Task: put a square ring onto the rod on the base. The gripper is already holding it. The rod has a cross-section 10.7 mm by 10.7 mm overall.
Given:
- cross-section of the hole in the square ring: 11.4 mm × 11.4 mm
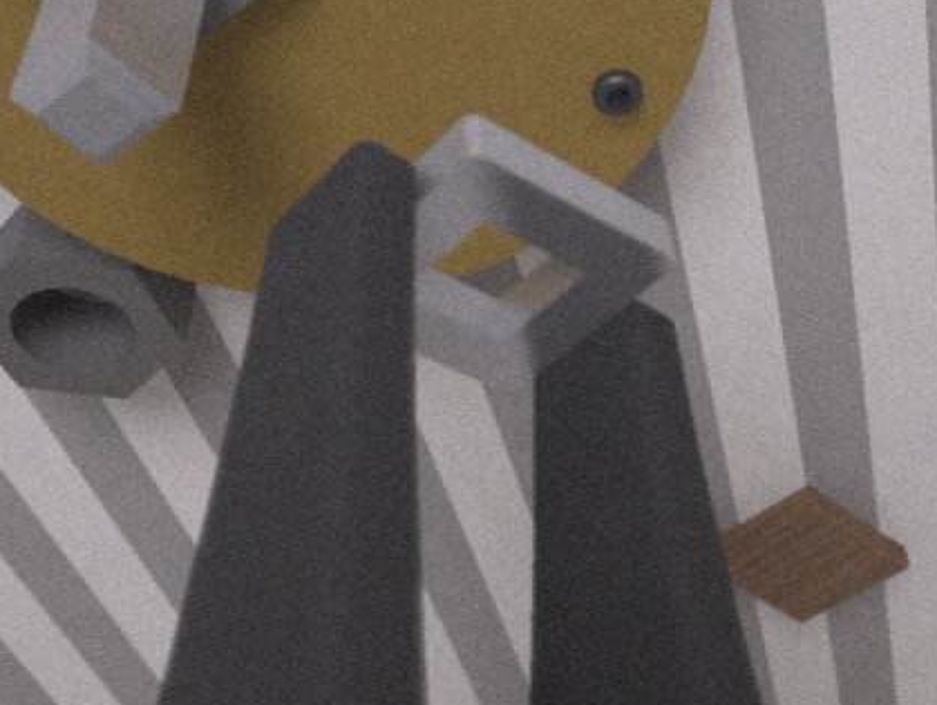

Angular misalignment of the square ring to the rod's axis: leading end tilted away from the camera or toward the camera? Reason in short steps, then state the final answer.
If it were straight, the square ring would be seen about 44° from end-on
It's seen about 48° from end-on
Its back end leans 48 - 44 = 4° away from the camera, so its leading end points toward the camera
Answer: toward

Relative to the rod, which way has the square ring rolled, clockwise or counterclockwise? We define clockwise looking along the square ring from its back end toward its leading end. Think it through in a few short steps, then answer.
Across its leading end, its midline runs from (385, 189) to (584, 289)
Matched to the rod, that would run from (402, 175) to (567, 301)
So it's rolled about 11° counterclockwise
Answer: counterclockwise

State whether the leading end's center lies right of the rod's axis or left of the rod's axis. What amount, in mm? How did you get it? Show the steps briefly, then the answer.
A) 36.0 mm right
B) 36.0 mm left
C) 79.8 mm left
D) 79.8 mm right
Leading end at (489, 241), rod at (90, 118)
Gap along the axis ≈ 7.3 mm
Pushed straight on, it lands at (488, 186)
Its miss has a component of 403.3 px right
Scale that way ≈ 11.21 px/mm
Offset = 403.3 / 11.21 = 36.0 mm
Answer: A

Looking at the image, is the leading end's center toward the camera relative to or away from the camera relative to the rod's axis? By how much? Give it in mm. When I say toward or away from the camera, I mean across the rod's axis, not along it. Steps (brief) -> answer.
Leading end at (489, 241), rod at (90, 118)
Gap along the axis ≈ 7.3 mm
Pushed straight on, it lands at (488, 186)
Its miss has a component of 13.3 px away from the camera
Scale that way ≈ 8.45 px/mm
Offset = 13.3 / 8.45 = 1.6 mm
Answer: away, 1.6 mm

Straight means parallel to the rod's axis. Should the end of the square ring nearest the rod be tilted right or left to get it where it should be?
right

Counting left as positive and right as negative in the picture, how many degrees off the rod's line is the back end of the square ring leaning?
-4°

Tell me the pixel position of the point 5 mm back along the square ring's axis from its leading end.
(493, 284)

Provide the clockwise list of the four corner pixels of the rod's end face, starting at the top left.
(36, 114), (86, 75), (145, 122), (95, 159)

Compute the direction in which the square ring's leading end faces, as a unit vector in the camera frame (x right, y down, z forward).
[-0.07, -0.74, 0.66]

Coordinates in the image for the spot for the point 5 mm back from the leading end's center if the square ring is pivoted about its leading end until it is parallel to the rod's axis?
(489, 281)

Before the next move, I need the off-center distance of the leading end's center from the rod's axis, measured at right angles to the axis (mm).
36.0 mm
